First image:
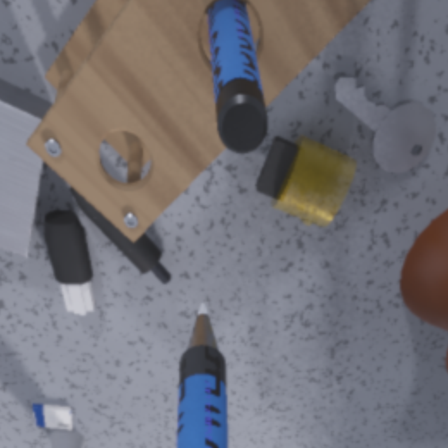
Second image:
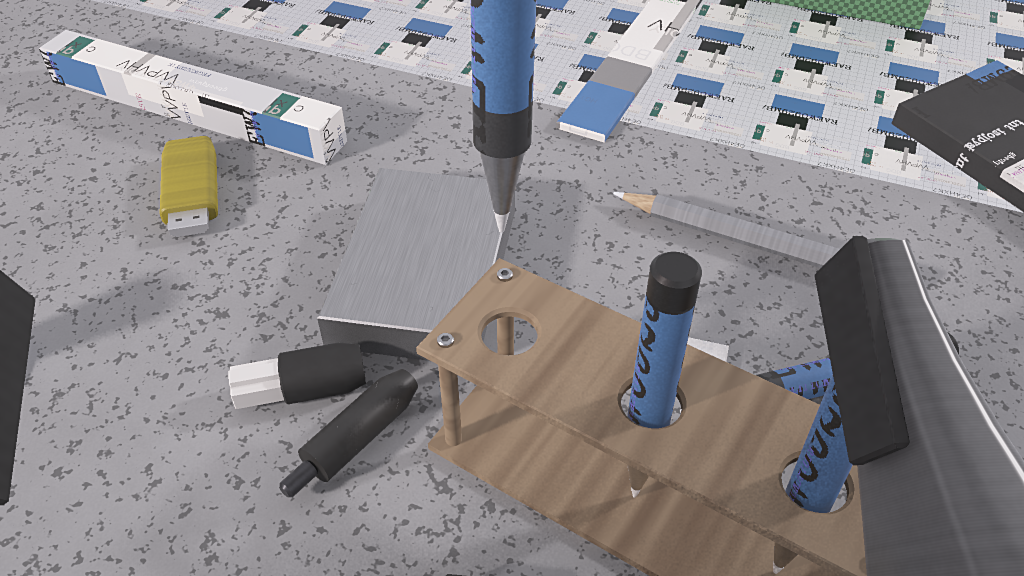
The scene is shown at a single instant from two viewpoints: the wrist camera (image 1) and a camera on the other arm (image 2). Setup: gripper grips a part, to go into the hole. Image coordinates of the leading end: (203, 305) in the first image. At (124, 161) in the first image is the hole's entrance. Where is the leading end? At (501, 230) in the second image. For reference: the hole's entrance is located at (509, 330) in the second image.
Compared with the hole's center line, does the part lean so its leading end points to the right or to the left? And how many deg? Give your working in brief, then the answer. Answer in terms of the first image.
Leading end at (203, 305)
30 mm back along its center line: (202, 387)
If it were straight, that would be at (206, 389)
The difference has a component of 4.3 px to the left
At about 4.41 px/mm, that's 4.3 / 4.41 = 1.0 mm
Its tail end leans asin(1.0 / 30) = 2° that way, so its leading end points to the right
Answer: right, 2°
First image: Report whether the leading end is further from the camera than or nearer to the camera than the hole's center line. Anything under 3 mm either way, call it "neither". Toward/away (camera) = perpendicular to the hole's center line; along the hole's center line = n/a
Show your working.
The first image: leading end at (203, 305), hole at (124, 161)
The second image: leading end at (501, 230), hole at (509, 330)
Let g be the gap along the axis, d the offset away from the first image's camera, and s the offset to the right in the first image
s ≈ 21.8 mm
In the first image it looks 26.1 mm out along the axis: 0.43 g + 0.9 d - 0.12 s = 26.1
In the second image it looks 20.2 mm out along the axis: 0.65 g - 0.1 d - 0.75 s = 20.2
Solving: g = 57.0 mm, d = 4.7 mm
Answer: further
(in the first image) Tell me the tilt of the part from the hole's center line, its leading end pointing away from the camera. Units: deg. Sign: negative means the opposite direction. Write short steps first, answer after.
Leading end at (203, 305)
30 mm back along its center line: (202, 387)
If it were straight, that would be at (206, 389)
The difference has a component of 1.9 px nearer to the camera
At about 3.29 px/mm, that's 1.9 / 3.29 = 0.6 mm
Its tail end leans asin(0.6 / 30) = 1° that way, so its leading end points further from the camera
Answer: 1
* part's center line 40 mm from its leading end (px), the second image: (502, 55)
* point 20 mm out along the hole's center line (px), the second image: (509, 278)
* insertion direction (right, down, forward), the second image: [0.01, 0.69, 0.72]
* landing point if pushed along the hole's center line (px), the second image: (503, 399)
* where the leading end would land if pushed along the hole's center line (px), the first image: (197, 186)
